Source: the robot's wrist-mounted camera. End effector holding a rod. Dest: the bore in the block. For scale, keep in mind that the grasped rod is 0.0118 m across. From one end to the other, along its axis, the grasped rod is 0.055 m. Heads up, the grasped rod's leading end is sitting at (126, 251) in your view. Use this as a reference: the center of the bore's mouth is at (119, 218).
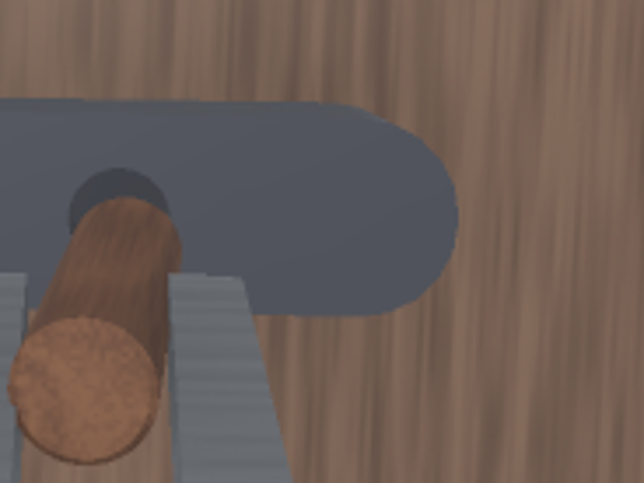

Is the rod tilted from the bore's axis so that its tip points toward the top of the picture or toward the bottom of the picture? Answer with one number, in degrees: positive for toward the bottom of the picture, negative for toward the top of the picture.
-3.1
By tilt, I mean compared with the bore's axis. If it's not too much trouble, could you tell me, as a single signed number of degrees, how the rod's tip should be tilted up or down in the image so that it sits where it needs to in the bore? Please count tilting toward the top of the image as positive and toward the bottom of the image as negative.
-3.1°
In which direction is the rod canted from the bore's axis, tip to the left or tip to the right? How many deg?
right, 4.4 deg
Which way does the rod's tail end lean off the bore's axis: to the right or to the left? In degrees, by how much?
left, 4.4 deg
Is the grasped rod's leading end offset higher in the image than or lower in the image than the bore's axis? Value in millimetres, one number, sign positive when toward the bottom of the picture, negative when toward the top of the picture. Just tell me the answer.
+0.4
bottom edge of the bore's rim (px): (118, 269)
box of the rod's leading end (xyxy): [78, 203, 175, 298]
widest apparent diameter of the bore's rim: 102 px
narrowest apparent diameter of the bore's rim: 100 px
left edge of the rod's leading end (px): (78, 249)
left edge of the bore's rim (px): (68, 218)
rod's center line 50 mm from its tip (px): (87, 378)
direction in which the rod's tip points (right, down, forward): [0.16, -0.11, 0.98]
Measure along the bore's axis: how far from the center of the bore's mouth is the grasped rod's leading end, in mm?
Can't tell exactly from nearly end-on: about 10 to 33 mm. A side view would settle it.
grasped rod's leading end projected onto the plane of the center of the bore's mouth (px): (123, 222)
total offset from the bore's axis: 0.7 mm
